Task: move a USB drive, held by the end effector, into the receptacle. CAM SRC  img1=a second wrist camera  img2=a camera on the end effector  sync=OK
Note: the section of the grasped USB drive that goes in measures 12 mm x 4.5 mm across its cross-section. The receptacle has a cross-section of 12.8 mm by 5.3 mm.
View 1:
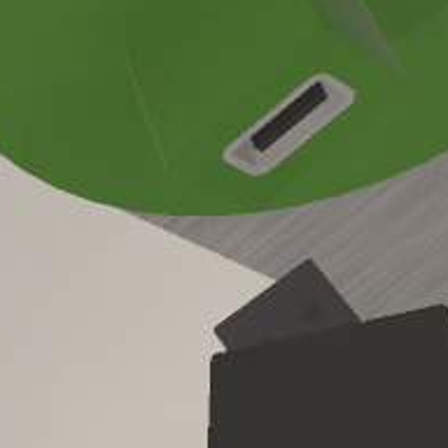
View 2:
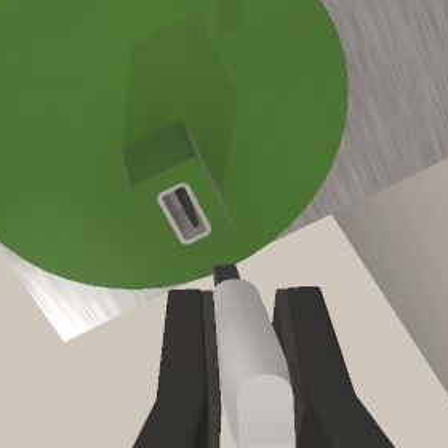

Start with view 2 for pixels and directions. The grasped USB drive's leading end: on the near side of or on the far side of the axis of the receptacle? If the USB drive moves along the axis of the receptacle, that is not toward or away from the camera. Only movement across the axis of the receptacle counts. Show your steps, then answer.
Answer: View 2: tip at (225, 292), receptacle at (184, 214)
View 1: tip at (267, 303), receptacle at (289, 125)
Let g be the gap along the axis, d the offset away from view 2's camera, and s the offset to the right in view 2
s ≈ 3.0 mm
In view 2 it looks 17.1 mm out along the axis: 0.57 g + 0.82 d - 0.01 s = 17.1
In view 1 it looks 15.1 mm out along the axis: 0.79 g + 0.15 d + 0.59 s = 15.1
Solving: g = 14.9 mm, d = 10.6 mm
Answer: far side

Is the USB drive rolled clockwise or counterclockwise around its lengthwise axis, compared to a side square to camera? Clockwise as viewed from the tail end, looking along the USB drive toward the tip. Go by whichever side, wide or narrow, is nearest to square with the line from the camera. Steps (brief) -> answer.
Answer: Across its tip, its midline runs from (214, 293) to (236, 291)
Square to the camera, that would run from (215, 295) to (236, 288)
So it's rolled about 13° clockwise
Answer: clockwise

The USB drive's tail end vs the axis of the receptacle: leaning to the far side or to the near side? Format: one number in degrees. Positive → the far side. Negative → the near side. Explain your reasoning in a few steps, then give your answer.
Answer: If it were straight, the USB drive would be seen about 41° from end-on
It's seen about 28° from end-on
Its tail end leans 41 - 28 = 13° to the near side, so its tip points to the far side
Answer: -13

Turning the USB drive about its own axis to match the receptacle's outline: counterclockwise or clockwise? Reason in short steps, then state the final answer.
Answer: Across its tip, its midline runs from (214, 293) to (236, 291)
Matched to the receptacle, that would run from (215, 297) to (235, 287)
So it's rolled about 22° clockwise
Answer: counterclockwise

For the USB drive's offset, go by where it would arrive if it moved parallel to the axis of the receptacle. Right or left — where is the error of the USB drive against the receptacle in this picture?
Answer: Right
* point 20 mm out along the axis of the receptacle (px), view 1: (359, 277)
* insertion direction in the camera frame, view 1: [-0.30, -0.62, 0.72]
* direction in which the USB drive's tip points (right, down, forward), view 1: [-0.47, -0.46, 0.75]
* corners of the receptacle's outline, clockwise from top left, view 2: (161, 197), (183, 186), (207, 230), (185, 241)
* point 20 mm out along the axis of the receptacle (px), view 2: (203, 273)
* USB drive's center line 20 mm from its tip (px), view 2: (242, 345)
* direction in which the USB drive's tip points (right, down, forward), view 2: [-0.06, -0.16, 0.98]
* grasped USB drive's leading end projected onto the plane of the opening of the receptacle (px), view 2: (210, 248)
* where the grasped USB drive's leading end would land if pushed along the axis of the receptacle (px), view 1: (222, 191)
